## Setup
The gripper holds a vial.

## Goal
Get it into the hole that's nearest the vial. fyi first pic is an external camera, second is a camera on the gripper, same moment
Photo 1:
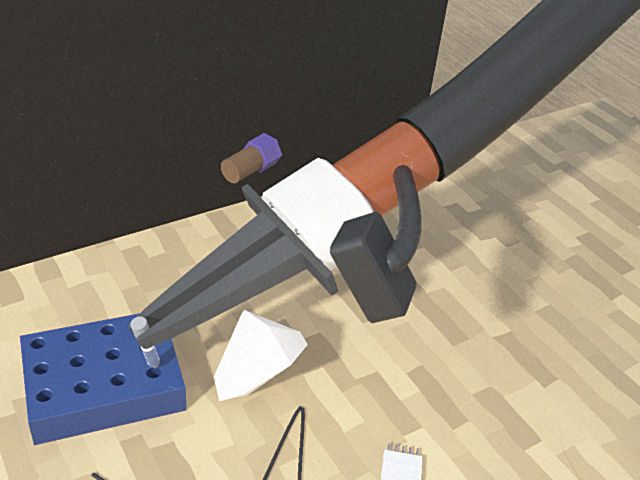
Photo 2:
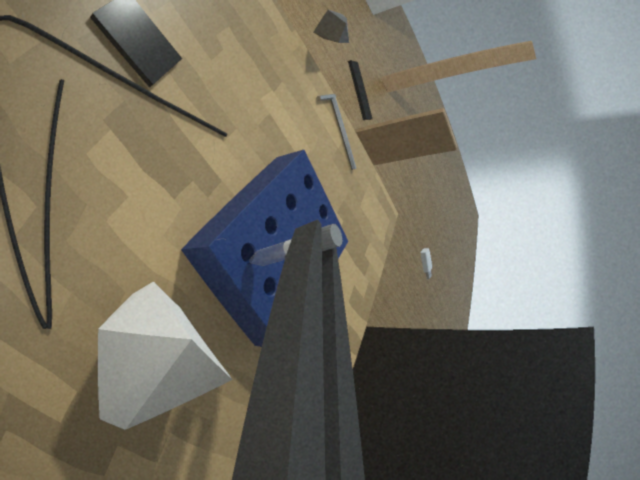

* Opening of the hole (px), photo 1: (153, 372)
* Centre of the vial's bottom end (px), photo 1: (155, 367)
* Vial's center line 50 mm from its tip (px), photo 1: (139, 326)
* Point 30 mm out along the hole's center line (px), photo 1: (151, 343)
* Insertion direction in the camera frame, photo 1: [-0.08, 0.76, 0.64]
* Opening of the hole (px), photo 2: (248, 253)
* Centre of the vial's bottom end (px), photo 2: (250, 261)
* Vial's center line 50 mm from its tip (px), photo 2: (329, 237)
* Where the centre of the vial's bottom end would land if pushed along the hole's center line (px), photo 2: (249, 261)
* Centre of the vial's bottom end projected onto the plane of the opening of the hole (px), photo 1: (156, 367)
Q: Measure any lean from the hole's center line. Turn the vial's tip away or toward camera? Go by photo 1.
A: toward
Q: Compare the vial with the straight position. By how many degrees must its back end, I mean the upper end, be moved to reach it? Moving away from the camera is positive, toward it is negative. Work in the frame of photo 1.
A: +6.4°
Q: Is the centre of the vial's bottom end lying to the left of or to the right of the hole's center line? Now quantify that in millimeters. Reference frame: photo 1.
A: Right, 1.7 mm
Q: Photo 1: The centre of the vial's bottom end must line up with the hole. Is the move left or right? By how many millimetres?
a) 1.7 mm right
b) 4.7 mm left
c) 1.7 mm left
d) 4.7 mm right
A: c
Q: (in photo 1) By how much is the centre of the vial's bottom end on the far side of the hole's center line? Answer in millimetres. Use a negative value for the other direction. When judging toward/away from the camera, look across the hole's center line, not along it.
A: 3.9
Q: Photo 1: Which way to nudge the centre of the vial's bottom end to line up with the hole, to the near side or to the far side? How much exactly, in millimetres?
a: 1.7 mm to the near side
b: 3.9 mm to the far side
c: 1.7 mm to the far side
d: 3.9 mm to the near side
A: d
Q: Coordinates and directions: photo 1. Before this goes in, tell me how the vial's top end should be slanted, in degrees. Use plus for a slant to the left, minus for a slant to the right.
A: -9.6°
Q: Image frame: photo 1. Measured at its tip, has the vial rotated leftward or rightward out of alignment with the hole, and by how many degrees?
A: Rightward, 9.6°
